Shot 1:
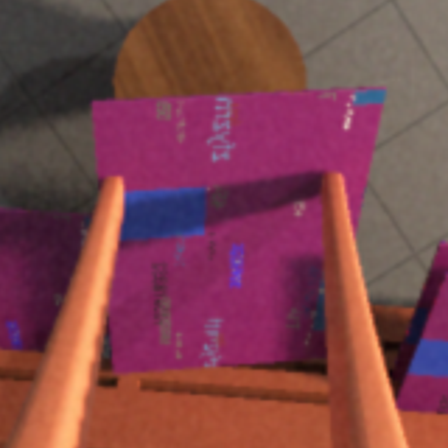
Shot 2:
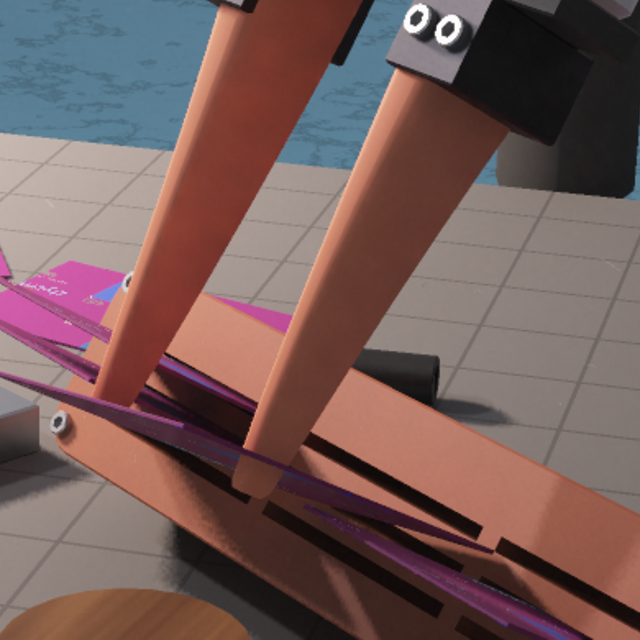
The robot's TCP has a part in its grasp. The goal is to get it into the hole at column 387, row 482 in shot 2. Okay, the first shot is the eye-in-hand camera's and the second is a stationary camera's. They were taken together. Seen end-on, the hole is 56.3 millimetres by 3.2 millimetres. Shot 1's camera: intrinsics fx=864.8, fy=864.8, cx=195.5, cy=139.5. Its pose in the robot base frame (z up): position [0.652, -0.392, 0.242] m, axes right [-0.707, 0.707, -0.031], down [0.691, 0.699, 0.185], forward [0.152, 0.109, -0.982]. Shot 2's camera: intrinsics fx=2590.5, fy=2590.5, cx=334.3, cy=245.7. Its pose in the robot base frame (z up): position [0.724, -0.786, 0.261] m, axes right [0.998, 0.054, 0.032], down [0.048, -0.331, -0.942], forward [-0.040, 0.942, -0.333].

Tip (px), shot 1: [222, 364]
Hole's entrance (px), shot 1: [253, 393]
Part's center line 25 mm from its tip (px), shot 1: [227, 302]
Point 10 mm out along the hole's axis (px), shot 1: [257, 371]
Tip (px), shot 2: [392, 522]
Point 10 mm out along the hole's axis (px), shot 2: [355, 467]
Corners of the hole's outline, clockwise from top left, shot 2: [304, 428], [483, 526], [476, 541], [297, 442]
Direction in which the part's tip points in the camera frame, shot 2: [0.64, 0.33, 0.69]
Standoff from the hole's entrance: 1.7 mm
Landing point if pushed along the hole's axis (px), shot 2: [398, 524]
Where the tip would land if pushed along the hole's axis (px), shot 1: [222, 368]

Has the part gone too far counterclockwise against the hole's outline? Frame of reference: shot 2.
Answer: Yes

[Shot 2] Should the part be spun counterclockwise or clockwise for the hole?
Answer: Clockwise

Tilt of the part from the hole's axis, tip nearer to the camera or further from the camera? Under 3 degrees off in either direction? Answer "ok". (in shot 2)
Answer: ok

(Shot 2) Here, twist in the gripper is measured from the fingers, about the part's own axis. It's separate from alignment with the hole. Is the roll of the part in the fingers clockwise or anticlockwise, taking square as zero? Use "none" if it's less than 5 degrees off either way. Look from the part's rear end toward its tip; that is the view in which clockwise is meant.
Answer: Anticlockwise

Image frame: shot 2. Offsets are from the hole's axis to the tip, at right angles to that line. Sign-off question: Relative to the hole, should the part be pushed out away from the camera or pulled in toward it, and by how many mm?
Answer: Out away from the camera, 7.6 mm

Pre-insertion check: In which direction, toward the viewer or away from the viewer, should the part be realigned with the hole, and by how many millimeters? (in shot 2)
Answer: Away from the viewer, 7.6 mm
